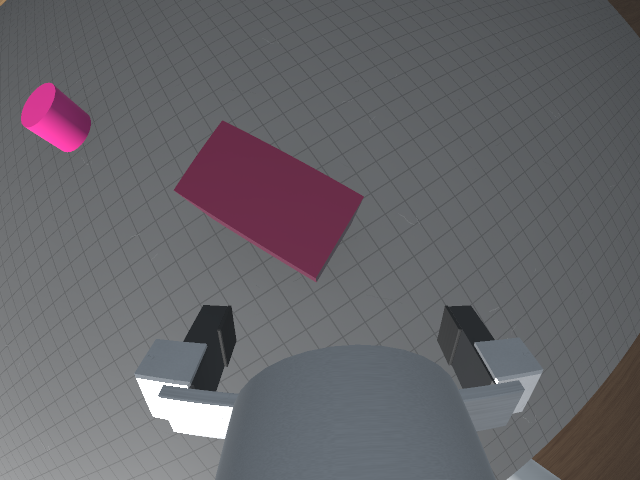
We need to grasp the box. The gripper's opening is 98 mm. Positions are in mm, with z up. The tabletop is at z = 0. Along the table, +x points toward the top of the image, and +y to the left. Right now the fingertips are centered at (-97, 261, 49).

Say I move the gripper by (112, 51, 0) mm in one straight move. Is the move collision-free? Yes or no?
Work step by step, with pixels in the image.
Path of the gripper's tip: (339, 326) to (241, 108)
Height above the table: 49 mm to 49 mm
After 54 mm, a finger hits the box at (190, 201).
Answer: No

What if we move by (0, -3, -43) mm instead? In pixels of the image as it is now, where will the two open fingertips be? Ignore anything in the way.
(256, 317) and (419, 317)

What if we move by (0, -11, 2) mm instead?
(255, 324) and (462, 322)

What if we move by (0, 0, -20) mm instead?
(243, 320) and (427, 320)

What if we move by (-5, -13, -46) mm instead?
(274, 325) and (434, 324)

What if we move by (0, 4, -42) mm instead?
(244, 316) and (408, 317)

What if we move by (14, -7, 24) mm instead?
(237, 294) and (476, 293)
